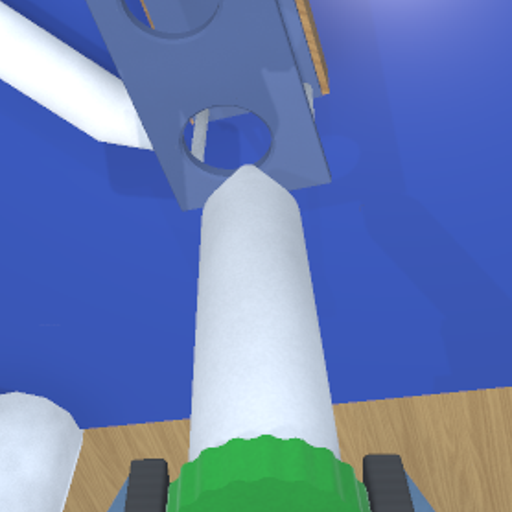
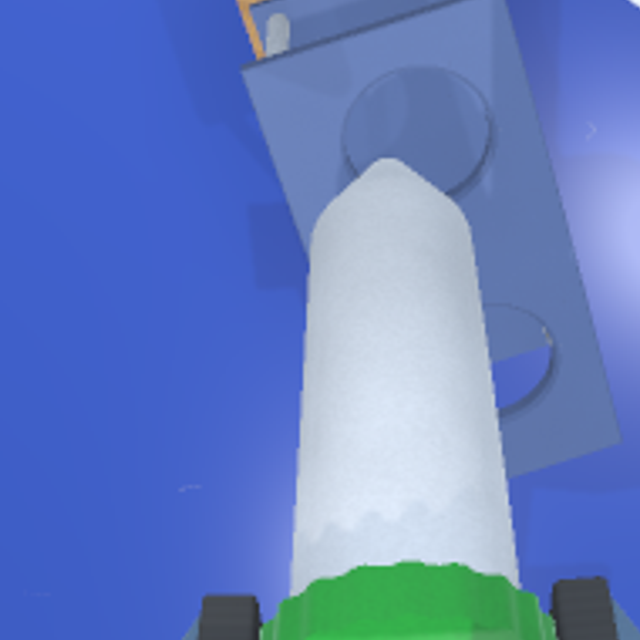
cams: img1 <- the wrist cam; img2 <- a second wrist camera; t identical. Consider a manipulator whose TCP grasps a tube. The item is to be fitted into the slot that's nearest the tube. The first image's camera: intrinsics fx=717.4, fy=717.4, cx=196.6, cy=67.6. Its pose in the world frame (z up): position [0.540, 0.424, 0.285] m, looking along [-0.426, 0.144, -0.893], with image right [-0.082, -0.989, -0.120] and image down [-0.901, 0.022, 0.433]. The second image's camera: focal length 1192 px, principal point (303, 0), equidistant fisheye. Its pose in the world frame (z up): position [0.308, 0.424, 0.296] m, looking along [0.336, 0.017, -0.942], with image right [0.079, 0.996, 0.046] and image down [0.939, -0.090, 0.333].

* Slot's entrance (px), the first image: (226, 144)
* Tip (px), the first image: (248, 174)
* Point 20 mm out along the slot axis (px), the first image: (223, 184)
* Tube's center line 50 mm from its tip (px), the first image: (254, 279)
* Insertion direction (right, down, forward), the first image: [0.08, -0.53, 0.84]
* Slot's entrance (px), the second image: (419, 140)
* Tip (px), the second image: (387, 173)
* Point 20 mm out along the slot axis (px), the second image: (430, 177)
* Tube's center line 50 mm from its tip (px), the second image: (395, 340)
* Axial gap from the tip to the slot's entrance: 15.4 mm
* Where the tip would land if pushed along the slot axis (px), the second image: (381, 145)
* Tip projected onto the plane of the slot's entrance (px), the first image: (249, 143)

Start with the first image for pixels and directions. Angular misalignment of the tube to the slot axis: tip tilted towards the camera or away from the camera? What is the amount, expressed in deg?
Away, 9.5°

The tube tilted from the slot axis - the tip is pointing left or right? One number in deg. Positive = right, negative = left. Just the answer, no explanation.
-2.5

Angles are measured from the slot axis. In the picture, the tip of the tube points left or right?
left
